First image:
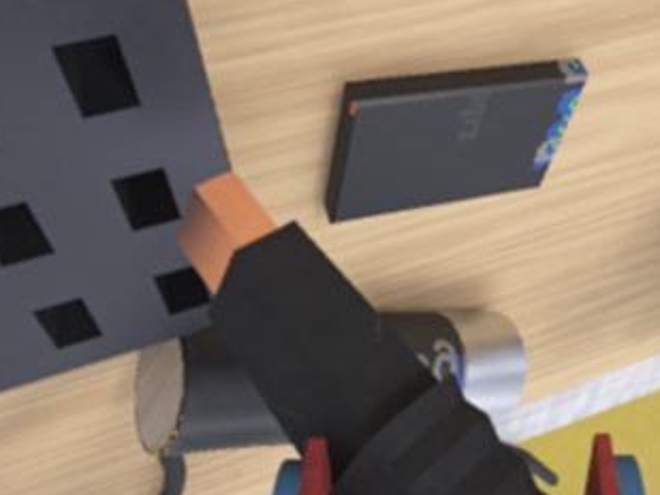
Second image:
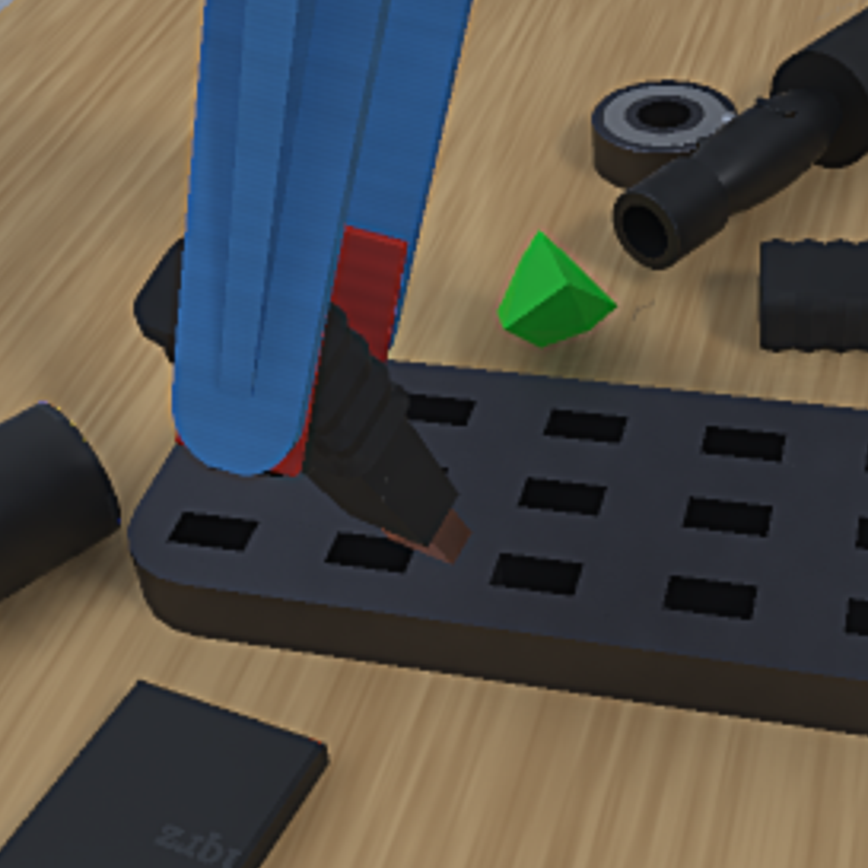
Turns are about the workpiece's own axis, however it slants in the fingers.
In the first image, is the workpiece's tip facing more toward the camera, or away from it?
Away
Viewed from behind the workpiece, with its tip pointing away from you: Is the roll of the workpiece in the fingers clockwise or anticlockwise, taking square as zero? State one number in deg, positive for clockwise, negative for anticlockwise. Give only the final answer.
31
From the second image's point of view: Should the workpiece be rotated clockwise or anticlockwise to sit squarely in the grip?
Anticlockwise
